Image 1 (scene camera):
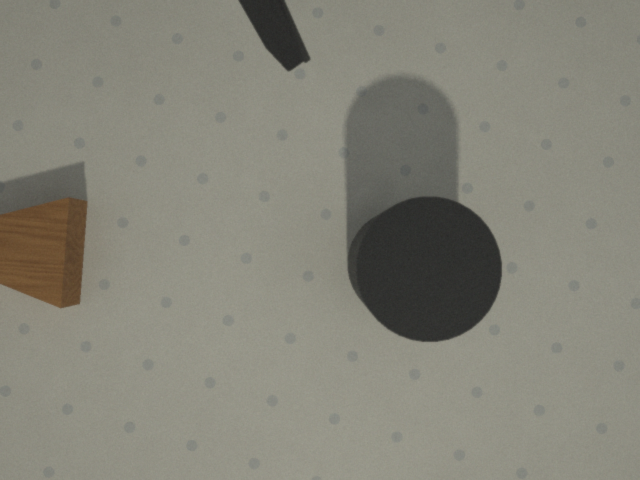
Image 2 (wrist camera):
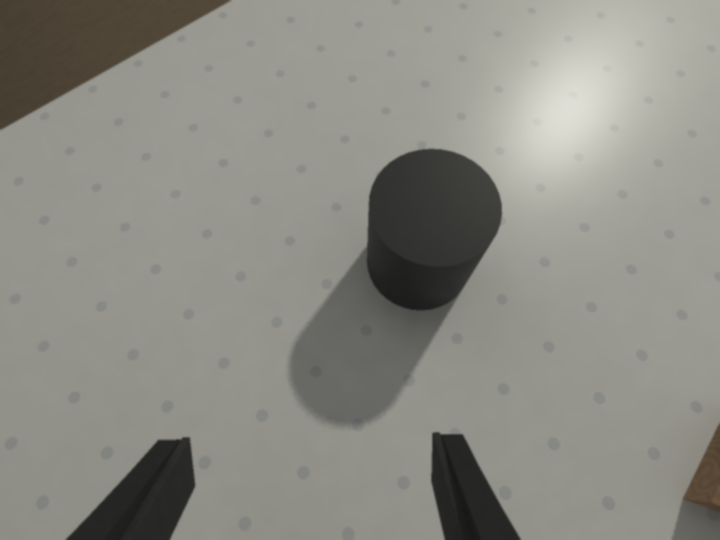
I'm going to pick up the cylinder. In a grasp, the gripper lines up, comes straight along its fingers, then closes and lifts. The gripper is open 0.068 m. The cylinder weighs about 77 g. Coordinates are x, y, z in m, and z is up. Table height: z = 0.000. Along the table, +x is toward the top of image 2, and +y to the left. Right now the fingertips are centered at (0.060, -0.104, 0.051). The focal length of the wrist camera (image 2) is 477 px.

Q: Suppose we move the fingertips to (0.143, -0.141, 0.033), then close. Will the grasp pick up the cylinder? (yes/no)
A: yes

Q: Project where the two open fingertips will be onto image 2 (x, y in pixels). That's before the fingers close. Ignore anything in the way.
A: (333, 227) and (510, 224)

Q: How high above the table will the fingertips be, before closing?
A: 0.033 m
